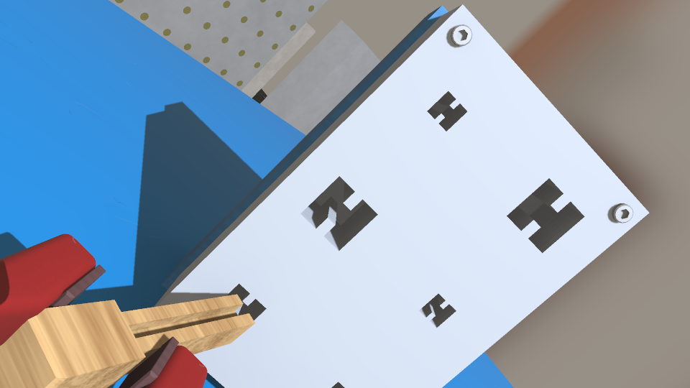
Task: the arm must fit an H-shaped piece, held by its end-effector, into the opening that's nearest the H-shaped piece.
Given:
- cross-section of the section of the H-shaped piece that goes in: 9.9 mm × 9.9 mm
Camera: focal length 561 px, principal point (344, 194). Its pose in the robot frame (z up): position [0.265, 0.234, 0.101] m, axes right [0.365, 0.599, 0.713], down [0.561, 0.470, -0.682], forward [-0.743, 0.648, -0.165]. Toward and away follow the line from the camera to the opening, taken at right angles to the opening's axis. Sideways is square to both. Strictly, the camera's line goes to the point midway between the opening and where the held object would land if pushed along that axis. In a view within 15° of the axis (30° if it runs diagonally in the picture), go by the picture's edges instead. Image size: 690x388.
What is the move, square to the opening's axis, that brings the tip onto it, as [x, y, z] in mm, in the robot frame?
[-0.2, -0.3, 1.6]
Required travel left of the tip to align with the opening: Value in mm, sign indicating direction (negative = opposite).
-0.2
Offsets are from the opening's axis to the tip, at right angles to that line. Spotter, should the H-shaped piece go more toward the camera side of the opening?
Yes
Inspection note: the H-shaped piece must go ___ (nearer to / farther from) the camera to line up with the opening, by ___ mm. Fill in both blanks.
Nearer to, 1.7 mm
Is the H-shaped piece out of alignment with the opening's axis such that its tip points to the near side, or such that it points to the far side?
Far side
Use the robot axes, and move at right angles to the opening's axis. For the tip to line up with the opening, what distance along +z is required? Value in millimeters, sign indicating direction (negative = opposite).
1.6
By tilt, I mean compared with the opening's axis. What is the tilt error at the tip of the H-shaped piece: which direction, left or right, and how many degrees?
Right, 26°
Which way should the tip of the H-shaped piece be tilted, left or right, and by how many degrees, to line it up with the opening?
Left, 26 degrees
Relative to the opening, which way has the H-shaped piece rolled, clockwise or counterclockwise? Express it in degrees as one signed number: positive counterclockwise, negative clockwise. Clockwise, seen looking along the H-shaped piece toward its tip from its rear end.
-3
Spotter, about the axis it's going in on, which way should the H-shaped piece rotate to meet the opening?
Counterclockwise
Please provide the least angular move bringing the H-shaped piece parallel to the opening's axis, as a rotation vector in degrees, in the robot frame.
[-1, -2, 27]
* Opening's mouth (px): (239, 308)
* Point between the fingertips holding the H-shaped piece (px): (118, 323)
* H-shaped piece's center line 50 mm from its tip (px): (101, 348)
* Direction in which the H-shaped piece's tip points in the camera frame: [0.36, 0.08, 0.93]
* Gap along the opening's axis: 3.8 mm
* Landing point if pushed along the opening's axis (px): (237, 312)
